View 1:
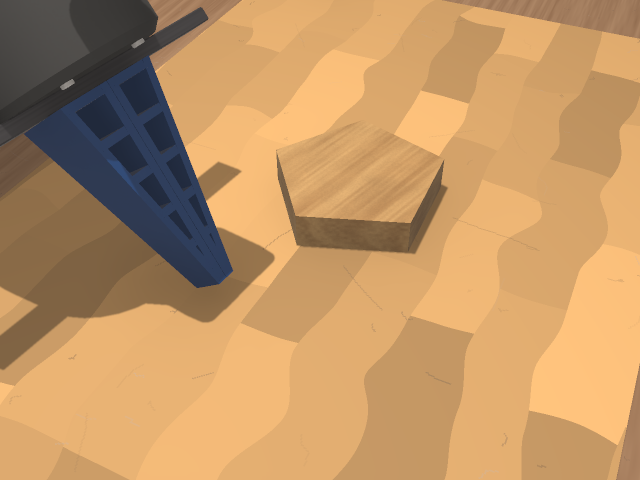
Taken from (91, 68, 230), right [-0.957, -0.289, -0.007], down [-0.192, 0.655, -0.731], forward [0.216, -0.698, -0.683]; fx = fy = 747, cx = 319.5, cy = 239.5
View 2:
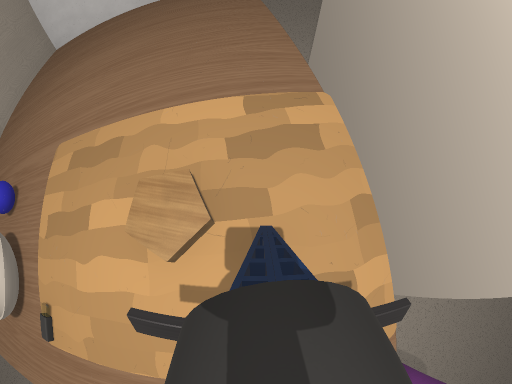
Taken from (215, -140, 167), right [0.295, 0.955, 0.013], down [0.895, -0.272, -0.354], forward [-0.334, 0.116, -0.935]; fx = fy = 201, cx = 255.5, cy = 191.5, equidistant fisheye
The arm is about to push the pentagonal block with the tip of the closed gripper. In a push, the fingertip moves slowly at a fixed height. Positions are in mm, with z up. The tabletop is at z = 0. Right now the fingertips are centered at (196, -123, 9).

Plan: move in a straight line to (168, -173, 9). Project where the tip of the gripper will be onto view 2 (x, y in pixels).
(197, 219)

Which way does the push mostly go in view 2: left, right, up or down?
left

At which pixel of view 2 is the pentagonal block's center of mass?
(167, 213)

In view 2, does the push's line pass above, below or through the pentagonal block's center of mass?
Through it

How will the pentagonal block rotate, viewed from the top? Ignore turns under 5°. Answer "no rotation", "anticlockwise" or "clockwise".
no rotation

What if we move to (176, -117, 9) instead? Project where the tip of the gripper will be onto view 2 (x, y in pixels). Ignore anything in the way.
(265, 209)

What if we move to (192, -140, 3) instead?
(244, 237)
